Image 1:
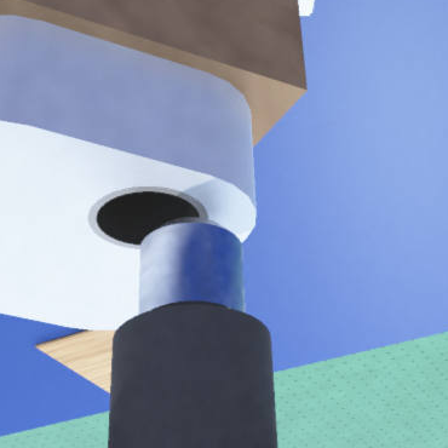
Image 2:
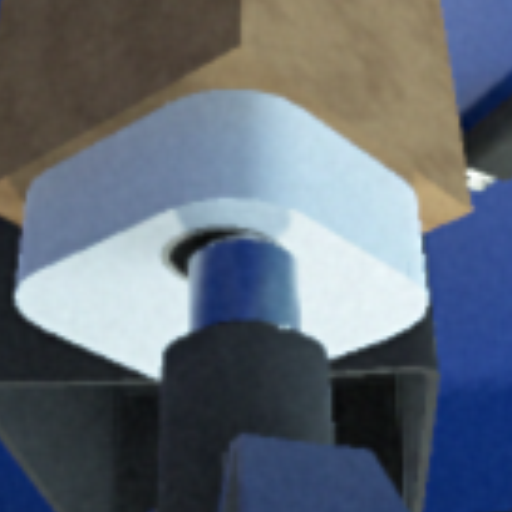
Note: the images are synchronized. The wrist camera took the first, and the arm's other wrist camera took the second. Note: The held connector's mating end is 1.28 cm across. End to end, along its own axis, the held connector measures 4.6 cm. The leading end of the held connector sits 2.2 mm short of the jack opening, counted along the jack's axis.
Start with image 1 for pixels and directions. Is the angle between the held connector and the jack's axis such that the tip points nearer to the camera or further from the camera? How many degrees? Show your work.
If it were straight, the held connector would be seen about 60° from end-on
It's seen about 60° from end-on
Its back end leans 60 - 60 = 0°
Answer: 0°
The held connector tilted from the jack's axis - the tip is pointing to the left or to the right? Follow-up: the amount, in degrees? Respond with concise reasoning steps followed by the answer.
Tip at (191, 235)
20 mm back along its center line: (192, 392)
If it were straight, that would be at (192, 392)
The difference has a component of 0.0 px to the right
At about 8.81 px/mm, that's 0.0 / 8.81 = 0.0 mm
Its back end leans asin(0.0 / 20) = 0° that way
Answer: 0°
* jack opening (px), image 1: (148, 219)
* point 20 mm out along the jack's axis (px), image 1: (144, 372)
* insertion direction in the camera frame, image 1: [-0.03, -0.73, 0.68]
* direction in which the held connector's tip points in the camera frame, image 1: [-0.03, -0.73, 0.68]
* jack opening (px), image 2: (223, 257)
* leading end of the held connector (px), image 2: (243, 253)
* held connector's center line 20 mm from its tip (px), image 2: (245, 408)
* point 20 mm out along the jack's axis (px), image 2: (223, 407)
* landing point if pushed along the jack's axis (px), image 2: (243, 237)
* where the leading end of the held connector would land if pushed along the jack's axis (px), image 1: (191, 220)
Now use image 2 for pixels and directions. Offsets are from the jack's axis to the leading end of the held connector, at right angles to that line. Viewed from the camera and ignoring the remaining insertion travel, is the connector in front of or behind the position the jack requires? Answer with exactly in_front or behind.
in_front
